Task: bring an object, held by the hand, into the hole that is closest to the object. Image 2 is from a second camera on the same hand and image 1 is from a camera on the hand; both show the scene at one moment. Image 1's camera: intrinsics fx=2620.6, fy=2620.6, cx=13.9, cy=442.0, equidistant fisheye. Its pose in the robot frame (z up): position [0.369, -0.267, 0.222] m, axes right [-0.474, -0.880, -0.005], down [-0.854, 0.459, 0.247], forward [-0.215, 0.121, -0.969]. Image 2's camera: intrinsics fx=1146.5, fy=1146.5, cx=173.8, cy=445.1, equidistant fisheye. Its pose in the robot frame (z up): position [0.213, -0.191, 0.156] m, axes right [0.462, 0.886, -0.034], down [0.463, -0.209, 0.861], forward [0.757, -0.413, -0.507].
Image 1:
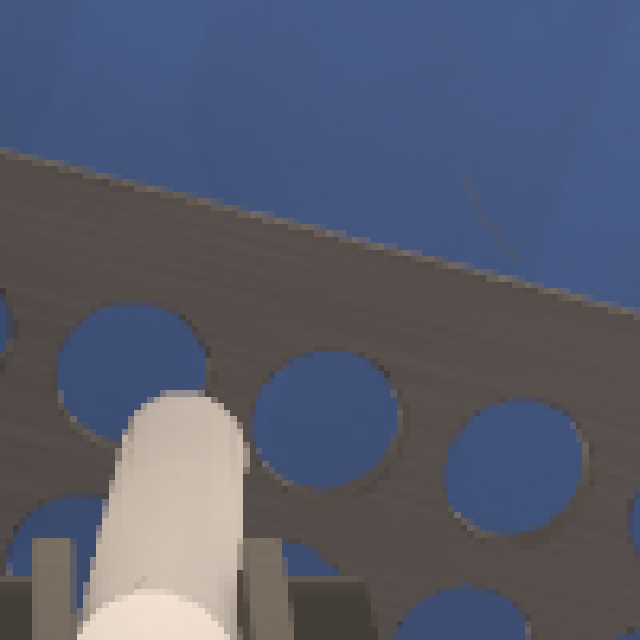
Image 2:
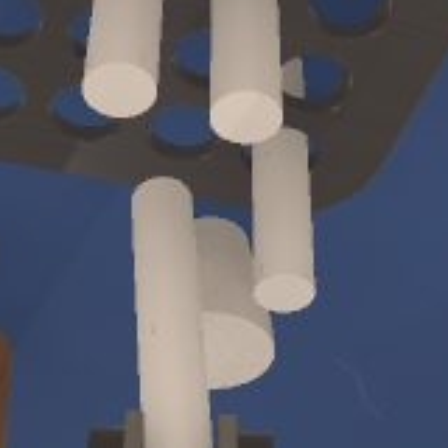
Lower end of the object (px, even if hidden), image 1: (183, 450)
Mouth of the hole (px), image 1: (132, 378)
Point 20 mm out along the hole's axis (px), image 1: (143, 442)
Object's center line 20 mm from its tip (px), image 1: (173, 520)
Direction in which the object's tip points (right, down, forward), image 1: [0.09, -0.22, 0.97]
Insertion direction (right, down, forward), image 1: [0.00, -0.25, 0.97]
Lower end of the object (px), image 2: (161, 195)
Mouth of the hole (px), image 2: (184, 134)
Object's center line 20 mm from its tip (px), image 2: (168, 302)
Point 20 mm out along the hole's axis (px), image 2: (181, 227)
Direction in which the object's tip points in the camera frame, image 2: [-0.06, -0.87, 0.49]
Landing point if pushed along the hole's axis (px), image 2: (165, 125)
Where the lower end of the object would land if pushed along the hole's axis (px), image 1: (172, 401)

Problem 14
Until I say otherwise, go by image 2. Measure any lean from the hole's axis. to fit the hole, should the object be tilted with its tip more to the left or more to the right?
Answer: right

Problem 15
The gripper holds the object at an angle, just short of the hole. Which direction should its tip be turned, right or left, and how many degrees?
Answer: Right, 5 degrees

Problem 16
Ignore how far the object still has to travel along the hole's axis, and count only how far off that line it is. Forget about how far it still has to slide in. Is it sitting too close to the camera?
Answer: Yes

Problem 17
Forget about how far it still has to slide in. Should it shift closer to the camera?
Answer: No

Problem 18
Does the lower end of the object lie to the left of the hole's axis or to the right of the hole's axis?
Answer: Left

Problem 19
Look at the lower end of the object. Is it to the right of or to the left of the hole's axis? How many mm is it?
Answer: 3 mm left

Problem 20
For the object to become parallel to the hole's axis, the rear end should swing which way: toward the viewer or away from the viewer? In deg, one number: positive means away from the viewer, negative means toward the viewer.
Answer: -1

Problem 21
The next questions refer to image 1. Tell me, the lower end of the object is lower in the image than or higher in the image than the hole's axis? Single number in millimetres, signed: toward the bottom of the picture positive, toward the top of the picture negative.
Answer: 2
